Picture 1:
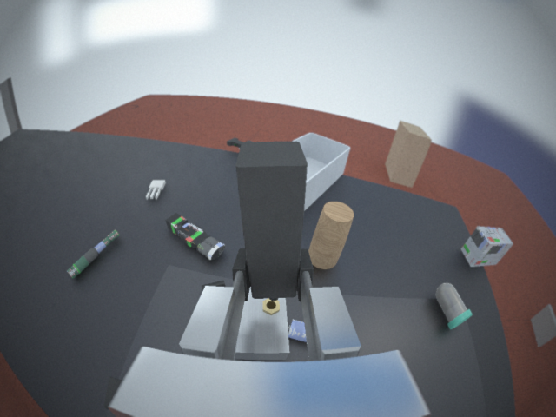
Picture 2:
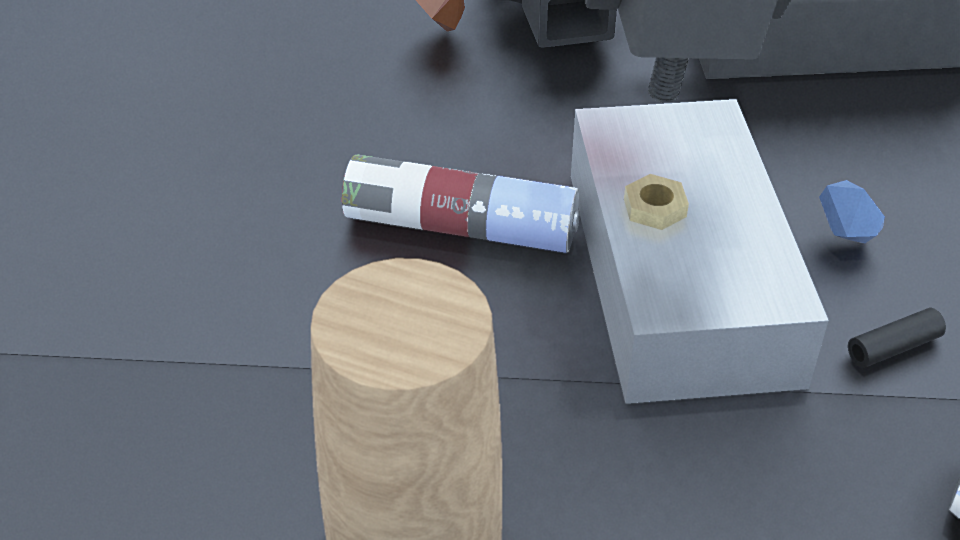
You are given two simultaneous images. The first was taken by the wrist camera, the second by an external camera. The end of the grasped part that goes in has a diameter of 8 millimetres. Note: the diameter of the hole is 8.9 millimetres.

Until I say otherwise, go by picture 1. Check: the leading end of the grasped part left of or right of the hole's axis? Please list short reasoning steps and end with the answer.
Lower end at (273,297), hole at (271,305)
Gap along the axis ≈ 27.5 mm
Pushed straight in, it lands at (271,311)
Its miss has a component of 1.2 px right
Scale that way ≈ 1.12 px/mm
Offset = 1.2 / 1.12 = 1.1 mm
Final answer: Right
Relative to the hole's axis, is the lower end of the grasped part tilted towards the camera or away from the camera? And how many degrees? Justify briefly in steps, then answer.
If it were straight, the grasped part would be seen about 29° from end-on
It's seen about 32° from end-on
Its back end leans 32 - 29 = 3° away from the camera, so its lower end points towards the camera
Final answer: Towards, 3°
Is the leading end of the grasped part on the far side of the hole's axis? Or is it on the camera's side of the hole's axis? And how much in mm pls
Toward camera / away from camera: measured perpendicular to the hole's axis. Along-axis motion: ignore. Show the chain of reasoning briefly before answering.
Picture 1: lower end at (273,297), hole at (271,305)
Picture 2: lower end at (662,93), hole at (656,194)
Let g be the gap along the axis, d the offset away from picture 1's camera, and s the offset to the right in picture 1
s ≈ 1.1 mm
In picture 1 it looks 6.7 mm out along the axis: 0.46 g + 0.89 d = 6.7
In picture 2 it looks 25.2 mm out along the axis: 0.76 g - 0.64 d - 0.07 s = 25.2
Solving: g = 27.6 mm, d = -6.7 mm
Final answer: Camera's side, 6.7 mm
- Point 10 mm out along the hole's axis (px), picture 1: (272,300)
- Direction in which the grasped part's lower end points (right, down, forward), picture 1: [0.00, 0.81, 0.59]
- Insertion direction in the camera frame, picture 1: [-0.10, 0.77, 0.63]
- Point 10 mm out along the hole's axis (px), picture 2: (660,165)
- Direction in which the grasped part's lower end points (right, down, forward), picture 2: [-0.10, 0.67, 0.73]
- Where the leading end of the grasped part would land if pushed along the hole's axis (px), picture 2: (652,178)
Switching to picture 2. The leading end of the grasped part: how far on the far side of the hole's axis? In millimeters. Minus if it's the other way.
6.5
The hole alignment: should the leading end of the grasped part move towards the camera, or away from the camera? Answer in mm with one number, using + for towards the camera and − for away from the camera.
6.5
